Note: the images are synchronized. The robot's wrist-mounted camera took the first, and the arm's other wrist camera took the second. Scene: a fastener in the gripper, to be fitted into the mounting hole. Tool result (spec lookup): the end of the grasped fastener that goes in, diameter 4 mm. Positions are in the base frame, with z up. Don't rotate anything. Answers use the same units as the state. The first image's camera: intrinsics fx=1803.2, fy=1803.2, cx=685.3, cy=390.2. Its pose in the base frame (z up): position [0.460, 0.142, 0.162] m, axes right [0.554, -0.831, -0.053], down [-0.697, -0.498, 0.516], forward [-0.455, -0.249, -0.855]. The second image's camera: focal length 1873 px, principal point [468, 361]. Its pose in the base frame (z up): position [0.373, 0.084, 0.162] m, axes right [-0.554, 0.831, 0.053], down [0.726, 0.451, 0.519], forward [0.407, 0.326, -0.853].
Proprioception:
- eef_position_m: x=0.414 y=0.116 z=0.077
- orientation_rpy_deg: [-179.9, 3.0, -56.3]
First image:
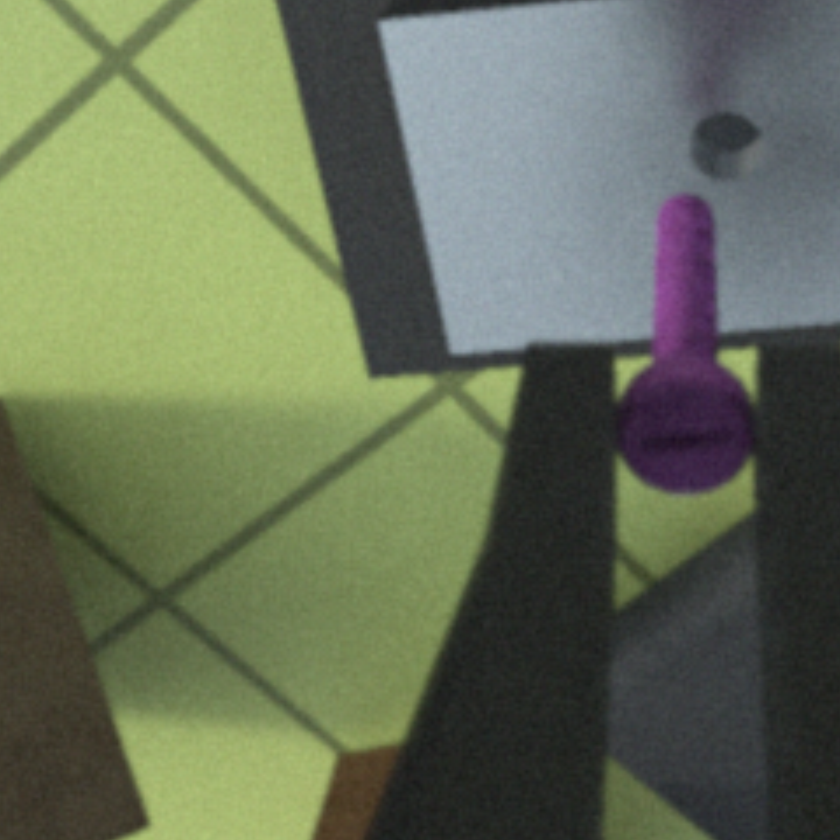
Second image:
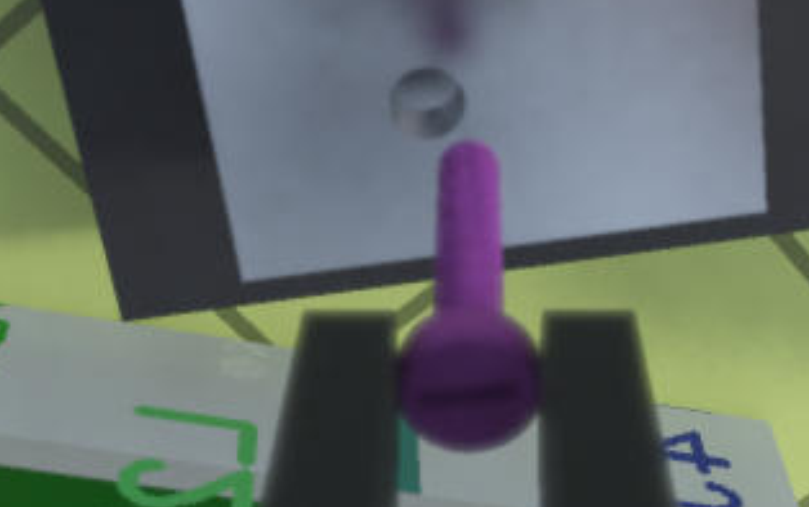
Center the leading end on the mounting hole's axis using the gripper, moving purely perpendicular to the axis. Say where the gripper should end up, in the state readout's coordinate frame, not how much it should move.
x=0.416 y=0.114 z=0.077
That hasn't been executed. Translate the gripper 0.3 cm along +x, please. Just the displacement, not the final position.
x=0.003 y=0.000 z=0.000
